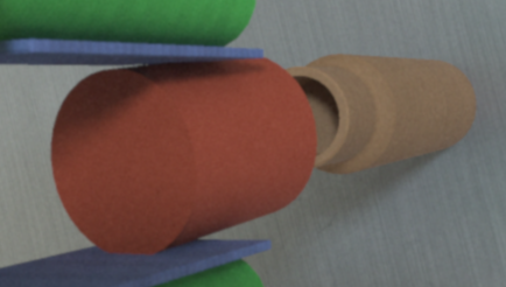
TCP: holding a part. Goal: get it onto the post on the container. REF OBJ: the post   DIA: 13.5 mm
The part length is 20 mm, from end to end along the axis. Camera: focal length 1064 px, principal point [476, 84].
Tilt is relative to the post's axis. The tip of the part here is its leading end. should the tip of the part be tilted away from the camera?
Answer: yes
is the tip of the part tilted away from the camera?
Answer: no
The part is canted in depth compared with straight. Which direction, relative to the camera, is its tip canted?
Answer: Toward the camera
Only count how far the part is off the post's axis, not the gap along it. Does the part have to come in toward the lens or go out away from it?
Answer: out
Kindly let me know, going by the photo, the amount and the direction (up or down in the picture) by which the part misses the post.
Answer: Down, 1 mm
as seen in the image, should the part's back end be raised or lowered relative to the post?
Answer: it should be raised.
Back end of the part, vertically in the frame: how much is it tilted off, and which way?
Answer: 4°, down
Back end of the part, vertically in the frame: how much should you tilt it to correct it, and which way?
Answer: 4°, up
